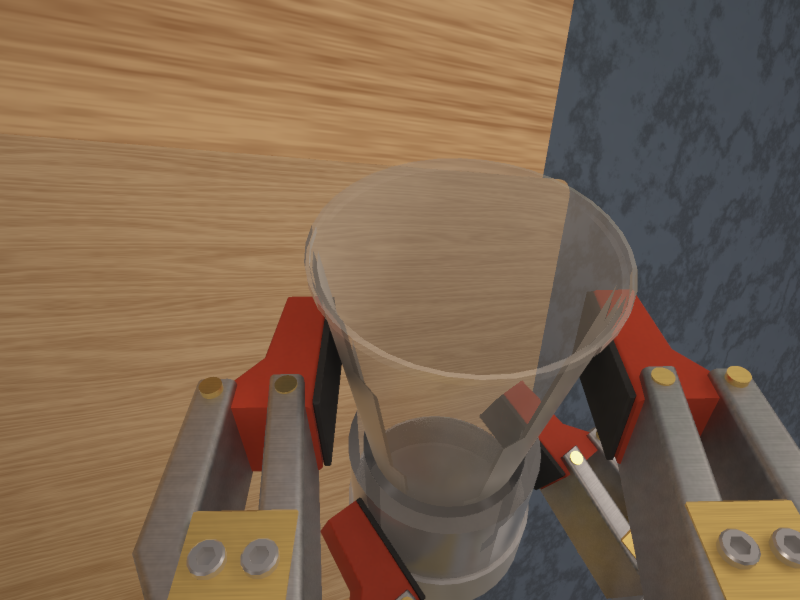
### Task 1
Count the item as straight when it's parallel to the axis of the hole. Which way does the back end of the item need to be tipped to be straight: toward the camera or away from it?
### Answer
The back end needs to be tipped away from the camera.
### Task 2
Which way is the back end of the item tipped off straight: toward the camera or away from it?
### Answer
The back end is tipped toward the camera.
